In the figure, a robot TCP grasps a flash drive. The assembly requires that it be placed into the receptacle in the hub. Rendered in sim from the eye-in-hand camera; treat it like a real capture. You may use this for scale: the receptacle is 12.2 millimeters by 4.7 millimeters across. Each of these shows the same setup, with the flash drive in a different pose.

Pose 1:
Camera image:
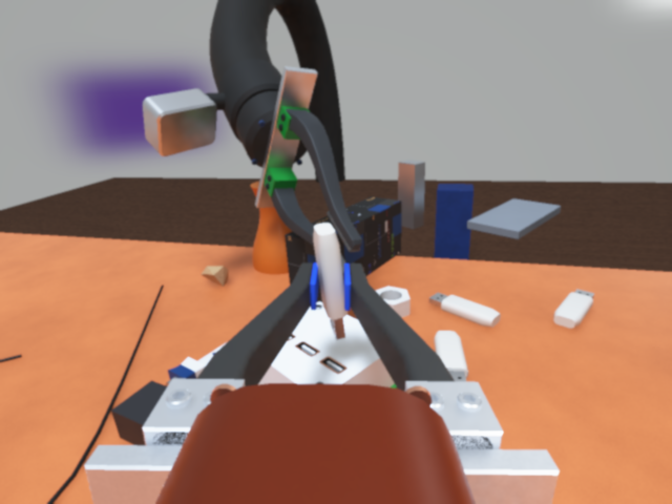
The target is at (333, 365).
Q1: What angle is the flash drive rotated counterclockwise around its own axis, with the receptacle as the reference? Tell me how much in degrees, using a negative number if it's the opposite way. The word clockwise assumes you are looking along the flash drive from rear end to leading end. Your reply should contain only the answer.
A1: -30

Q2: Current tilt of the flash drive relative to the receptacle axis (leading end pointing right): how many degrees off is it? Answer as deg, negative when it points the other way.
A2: 4

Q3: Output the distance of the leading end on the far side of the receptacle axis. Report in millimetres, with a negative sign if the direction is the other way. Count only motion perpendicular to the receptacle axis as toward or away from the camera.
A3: 3

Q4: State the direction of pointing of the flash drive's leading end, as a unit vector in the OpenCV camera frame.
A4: [0.11, 0.90, 0.42]

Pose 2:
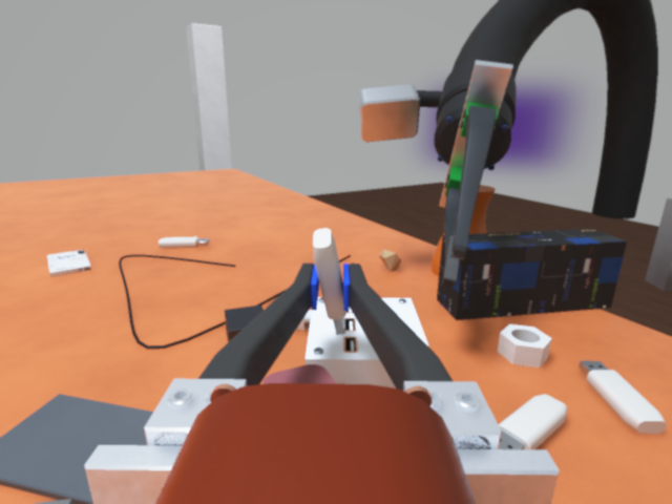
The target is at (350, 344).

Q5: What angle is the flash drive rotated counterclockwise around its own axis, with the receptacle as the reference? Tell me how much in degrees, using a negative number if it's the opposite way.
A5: 0

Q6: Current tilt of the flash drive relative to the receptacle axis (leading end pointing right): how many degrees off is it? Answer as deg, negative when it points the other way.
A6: 8

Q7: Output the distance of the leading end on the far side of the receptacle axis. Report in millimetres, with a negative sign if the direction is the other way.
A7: 5

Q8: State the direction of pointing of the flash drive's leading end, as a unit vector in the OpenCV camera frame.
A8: [0.15, 0.78, 0.60]

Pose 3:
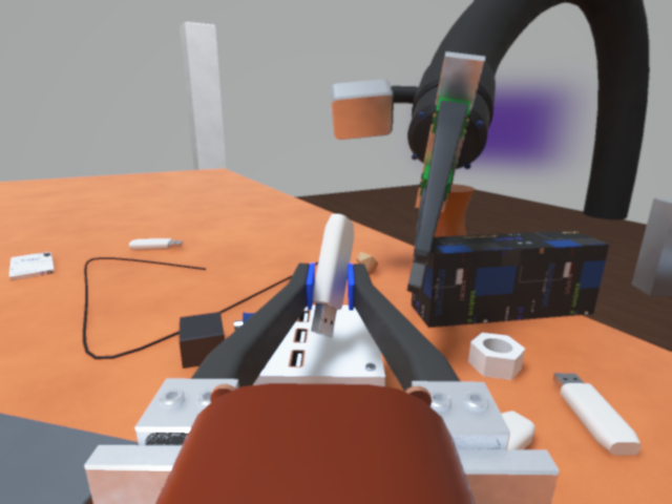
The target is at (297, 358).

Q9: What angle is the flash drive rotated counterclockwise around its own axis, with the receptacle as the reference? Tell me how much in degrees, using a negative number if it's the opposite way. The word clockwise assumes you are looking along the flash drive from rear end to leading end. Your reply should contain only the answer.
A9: -31

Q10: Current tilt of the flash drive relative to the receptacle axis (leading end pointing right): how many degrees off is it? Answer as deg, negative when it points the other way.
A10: -12

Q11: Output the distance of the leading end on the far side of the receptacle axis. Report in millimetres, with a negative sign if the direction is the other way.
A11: -2

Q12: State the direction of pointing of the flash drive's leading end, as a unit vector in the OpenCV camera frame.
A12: [-0.17, 0.95, -0.26]

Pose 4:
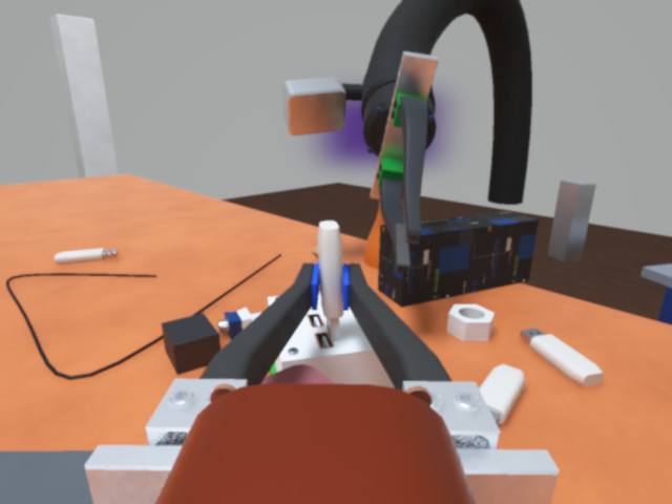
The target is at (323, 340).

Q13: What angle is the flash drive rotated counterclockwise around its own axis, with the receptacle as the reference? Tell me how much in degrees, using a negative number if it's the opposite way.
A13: -5

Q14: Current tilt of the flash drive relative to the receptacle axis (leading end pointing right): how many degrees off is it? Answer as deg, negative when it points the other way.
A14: 2

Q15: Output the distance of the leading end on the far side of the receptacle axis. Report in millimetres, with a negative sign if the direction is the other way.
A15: 5

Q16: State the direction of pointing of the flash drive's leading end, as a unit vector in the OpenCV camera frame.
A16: [0.03, 0.95, 0.32]

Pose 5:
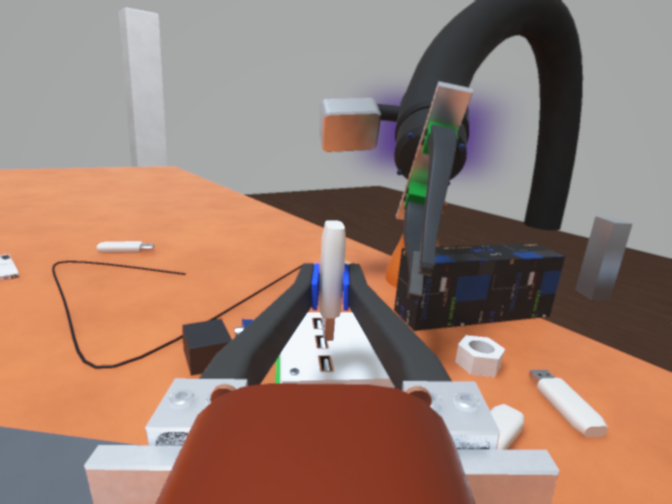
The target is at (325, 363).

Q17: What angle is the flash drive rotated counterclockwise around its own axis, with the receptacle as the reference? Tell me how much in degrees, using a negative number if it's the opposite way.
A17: 0

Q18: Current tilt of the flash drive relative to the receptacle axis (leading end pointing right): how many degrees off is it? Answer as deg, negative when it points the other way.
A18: 0

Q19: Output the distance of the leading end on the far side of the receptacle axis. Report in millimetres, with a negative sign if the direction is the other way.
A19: 0

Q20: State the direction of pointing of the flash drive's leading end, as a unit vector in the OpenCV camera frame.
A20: [-0.07, 0.95, 0.31]

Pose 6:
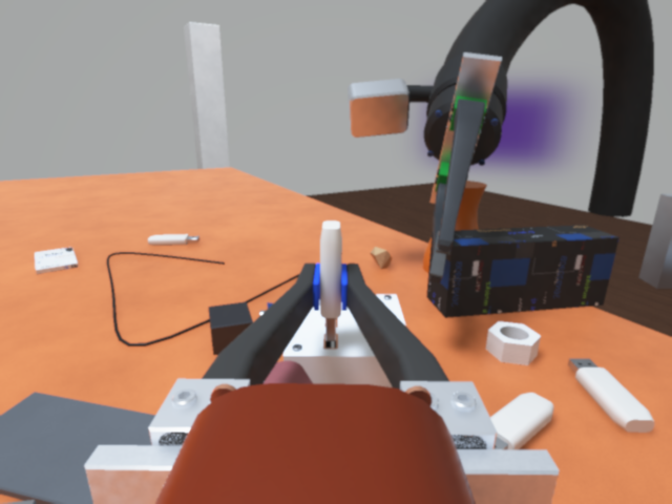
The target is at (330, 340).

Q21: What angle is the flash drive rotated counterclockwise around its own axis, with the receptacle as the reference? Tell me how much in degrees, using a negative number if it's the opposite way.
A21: 0

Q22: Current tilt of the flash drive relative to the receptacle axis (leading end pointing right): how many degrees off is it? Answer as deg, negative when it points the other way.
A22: 0

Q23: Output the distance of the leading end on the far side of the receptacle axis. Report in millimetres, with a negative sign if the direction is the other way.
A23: 0

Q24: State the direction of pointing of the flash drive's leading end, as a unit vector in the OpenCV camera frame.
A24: [-0.01, 0.95, 0.32]

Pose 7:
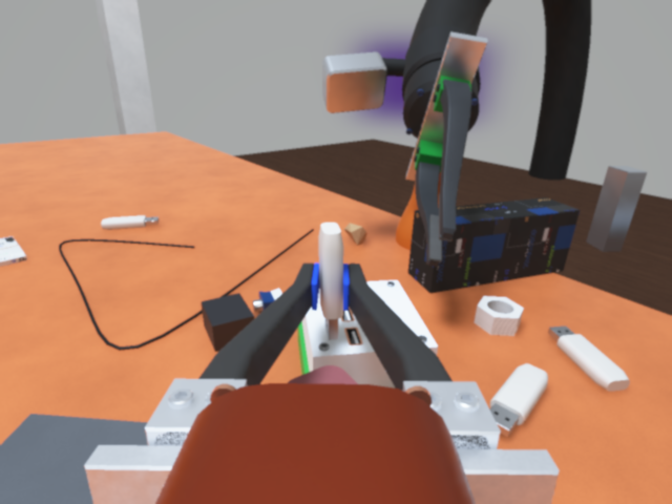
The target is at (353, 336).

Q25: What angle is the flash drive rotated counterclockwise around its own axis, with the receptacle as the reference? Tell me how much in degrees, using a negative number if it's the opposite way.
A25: 1

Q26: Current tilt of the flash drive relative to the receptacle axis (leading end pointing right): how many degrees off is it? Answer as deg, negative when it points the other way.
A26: 1

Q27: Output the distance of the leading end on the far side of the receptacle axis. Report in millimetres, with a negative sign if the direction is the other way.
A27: -1

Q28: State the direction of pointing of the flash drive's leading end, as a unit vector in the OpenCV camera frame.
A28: [0.00, 0.91, 0.42]

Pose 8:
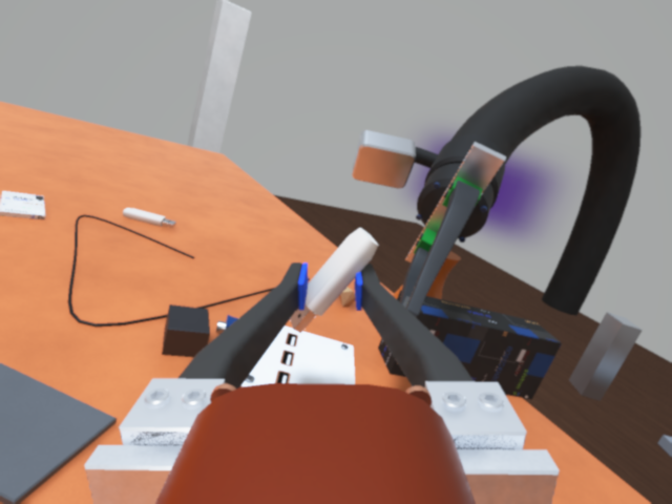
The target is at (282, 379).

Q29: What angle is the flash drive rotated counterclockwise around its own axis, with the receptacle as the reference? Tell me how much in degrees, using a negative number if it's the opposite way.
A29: 21

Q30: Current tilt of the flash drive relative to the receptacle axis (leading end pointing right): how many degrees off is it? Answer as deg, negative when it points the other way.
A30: -22

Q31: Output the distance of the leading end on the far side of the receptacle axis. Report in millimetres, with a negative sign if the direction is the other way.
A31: -3

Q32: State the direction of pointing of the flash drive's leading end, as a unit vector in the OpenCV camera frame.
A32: [-0.63, 0.75, 0.20]
